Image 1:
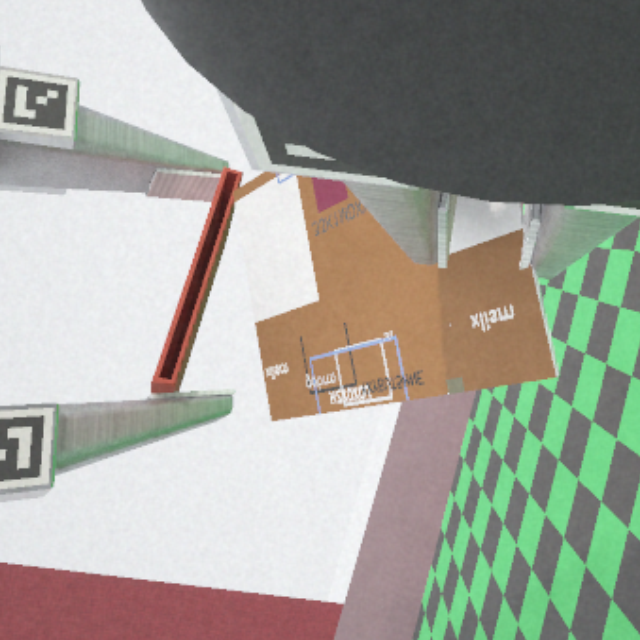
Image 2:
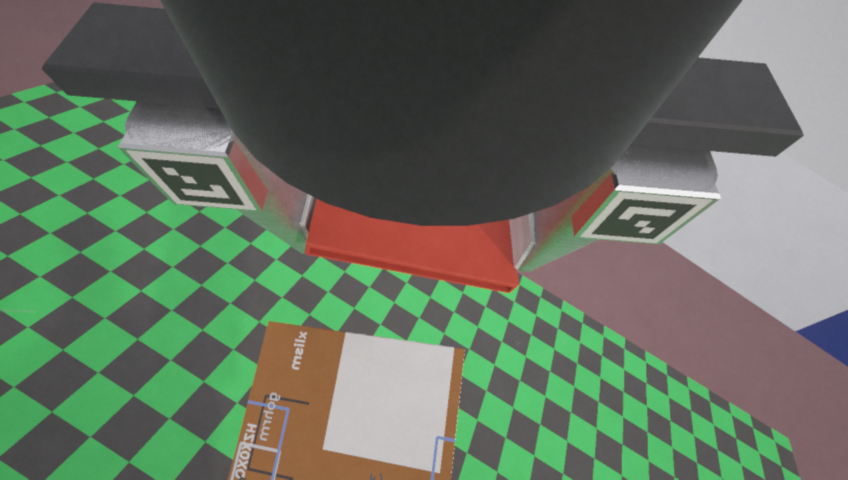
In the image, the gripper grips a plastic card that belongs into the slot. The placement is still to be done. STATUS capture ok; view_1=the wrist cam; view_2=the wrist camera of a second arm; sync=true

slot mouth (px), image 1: (201, 268)
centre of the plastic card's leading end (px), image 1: (253, 303)
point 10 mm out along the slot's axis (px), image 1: (204, 253)
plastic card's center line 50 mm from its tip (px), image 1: (379, 254)
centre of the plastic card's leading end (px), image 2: (362, 334)
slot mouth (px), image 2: (417, 271)
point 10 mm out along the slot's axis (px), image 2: (416, 306)
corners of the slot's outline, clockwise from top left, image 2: (310, 247), (513, 287), (508, 291), (309, 253)
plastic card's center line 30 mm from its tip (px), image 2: (339, 461)
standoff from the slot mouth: 13.8 mm
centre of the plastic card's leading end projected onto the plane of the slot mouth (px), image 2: (367, 288)
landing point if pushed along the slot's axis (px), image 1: (246, 320)
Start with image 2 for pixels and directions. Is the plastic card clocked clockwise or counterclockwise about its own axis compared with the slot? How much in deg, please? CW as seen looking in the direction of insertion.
counterclockwise, 26 deg
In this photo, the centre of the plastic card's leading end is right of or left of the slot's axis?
left
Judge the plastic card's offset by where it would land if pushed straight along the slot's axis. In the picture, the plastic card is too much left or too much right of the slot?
Too much left
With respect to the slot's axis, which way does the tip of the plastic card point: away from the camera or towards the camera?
towards
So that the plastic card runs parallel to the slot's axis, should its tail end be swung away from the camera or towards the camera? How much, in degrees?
towards, 20 deg
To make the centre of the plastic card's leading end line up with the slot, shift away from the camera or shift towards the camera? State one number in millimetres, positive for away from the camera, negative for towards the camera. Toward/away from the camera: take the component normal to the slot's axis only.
-10.8
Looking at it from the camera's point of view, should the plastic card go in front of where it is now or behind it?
front
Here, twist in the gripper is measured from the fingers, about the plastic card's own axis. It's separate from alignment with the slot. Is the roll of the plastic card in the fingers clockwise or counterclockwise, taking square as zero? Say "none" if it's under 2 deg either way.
counterclockwise
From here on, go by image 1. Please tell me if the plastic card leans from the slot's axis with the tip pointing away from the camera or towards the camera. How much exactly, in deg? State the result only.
away, 1 deg
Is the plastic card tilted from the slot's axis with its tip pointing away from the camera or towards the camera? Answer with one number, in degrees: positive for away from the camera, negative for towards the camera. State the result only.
1
